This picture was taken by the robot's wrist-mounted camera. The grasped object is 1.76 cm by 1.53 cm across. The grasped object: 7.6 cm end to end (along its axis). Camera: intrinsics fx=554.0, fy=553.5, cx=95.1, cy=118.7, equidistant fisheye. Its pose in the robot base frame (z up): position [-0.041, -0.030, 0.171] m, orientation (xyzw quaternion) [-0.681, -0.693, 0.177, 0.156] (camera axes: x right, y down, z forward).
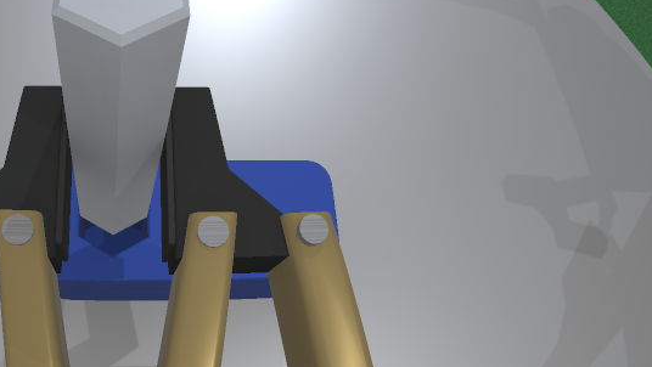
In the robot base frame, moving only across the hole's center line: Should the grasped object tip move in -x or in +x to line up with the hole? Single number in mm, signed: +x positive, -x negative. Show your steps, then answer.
Move right ≈ 0.0 mm, along [0.00, 1.00, 0.00]
Move away from the camera ≈ -0.1 mm, along [-1.00, 0.00, 0.00]
x: 0.0 × 0.0 + -0.1 × -1.0 = 0.1 mm
=> 0.1
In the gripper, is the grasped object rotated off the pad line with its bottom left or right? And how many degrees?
Left, 1°
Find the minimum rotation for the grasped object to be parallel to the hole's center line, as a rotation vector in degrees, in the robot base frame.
[0, 0, 0]
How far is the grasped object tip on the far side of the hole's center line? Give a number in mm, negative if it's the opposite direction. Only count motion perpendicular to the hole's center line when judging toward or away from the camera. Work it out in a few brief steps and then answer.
Bottom at (113, 199), hole at (113, 217)
Gap along the axis ≈ 13.5 mm
Pushed straight in, it lands at (113, 216)
Its miss has a component of 0.6 px away from the camera
Scale that way ≈ 3.71 px/mm
Offset = 0.6 / 3.71 = 0.2 mm
=> 0.2
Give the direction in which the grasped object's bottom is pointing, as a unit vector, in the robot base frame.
[0.00, -0.01, -1.00]
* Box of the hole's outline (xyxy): [78, 182, 148, 253]
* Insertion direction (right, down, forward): [0.03, 0.46, 0.89]
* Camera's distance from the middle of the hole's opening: 14.3 cm
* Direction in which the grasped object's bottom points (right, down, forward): [0.02, 0.46, 0.89]
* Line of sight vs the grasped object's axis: 19°
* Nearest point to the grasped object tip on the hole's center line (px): (113, 200)
